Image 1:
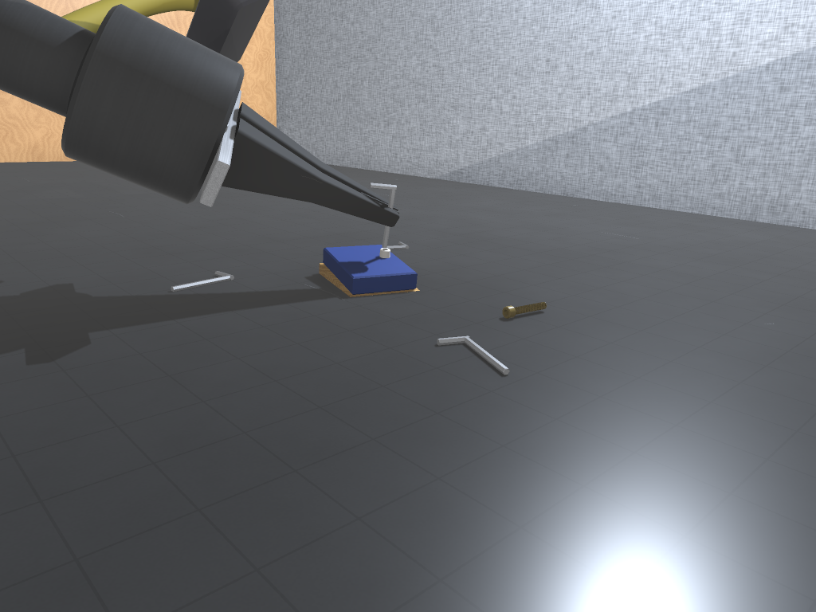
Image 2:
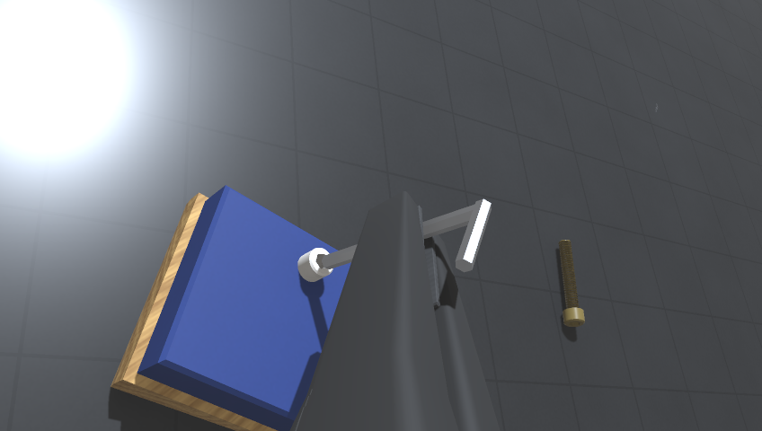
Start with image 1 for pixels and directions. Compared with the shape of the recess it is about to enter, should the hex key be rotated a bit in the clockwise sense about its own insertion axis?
No

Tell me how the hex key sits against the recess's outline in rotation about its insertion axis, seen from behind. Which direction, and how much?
Clockwise, 14 degrees

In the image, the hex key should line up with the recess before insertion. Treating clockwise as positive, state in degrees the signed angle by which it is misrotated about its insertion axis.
+14°

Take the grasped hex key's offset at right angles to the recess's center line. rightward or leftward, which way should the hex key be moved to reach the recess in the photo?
rightward

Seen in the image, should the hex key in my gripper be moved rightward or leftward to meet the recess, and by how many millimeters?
Rightward, 0.6 mm

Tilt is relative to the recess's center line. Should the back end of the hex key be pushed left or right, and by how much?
Left, 4°

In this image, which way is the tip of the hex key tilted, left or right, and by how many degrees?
Left, 4 degrees

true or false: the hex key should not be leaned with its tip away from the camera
true

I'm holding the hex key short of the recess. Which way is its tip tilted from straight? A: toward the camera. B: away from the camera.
B
